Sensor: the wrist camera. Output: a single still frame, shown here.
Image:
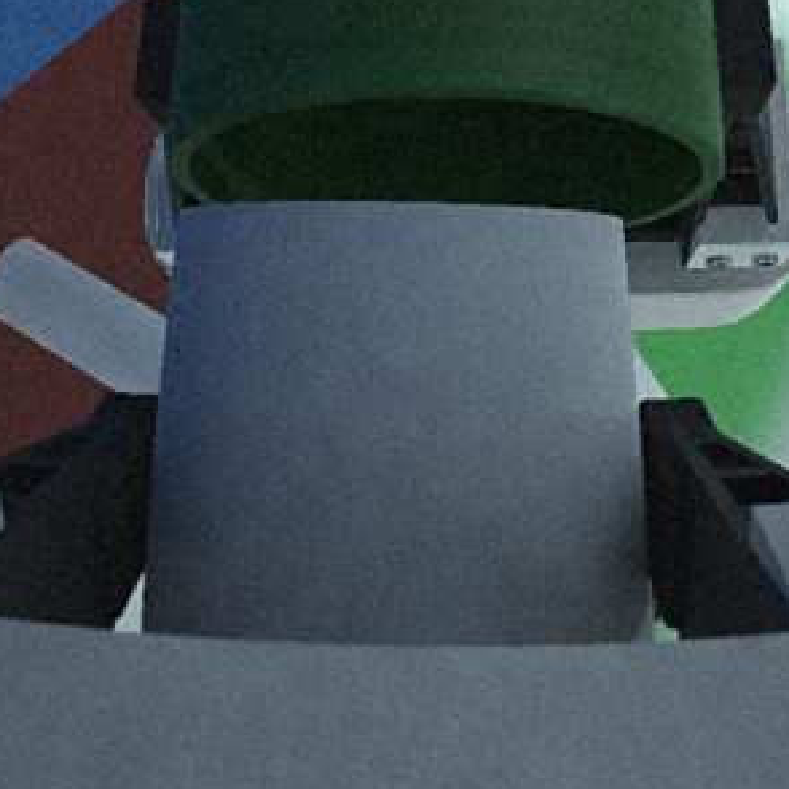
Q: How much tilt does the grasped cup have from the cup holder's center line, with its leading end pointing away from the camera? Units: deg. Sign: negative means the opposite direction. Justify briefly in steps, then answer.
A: If it were straight, the grasped cup would be seen about 76° from end-on
It's seen about 86° from end-on
Its rear end leans 86 - 76 = 10° further from the camera, so its leading end points nearer to the camera
So: -10

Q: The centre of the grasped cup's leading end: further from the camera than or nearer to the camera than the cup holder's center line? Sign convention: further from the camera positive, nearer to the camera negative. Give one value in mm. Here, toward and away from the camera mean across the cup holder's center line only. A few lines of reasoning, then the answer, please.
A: Leading end at [400, 220], cup holder at [445, 185]
Gap along the axis ≈ 5.1 mm
Pushed straight in, it lands at [401, 178]
Its miss has a component of 6.6 px nearer to the camera
Scale that way ≈ 2.32 px/mm
Offset = 6.6 / 2.32 = 2.8 mm
So: -2.8
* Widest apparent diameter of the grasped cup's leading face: 441 px
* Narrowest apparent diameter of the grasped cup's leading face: 31 px
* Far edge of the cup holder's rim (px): [441, 242]
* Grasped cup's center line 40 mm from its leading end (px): [397, 562]
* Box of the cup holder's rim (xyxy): [188, 97, 703, 242]
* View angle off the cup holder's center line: 74 degrees
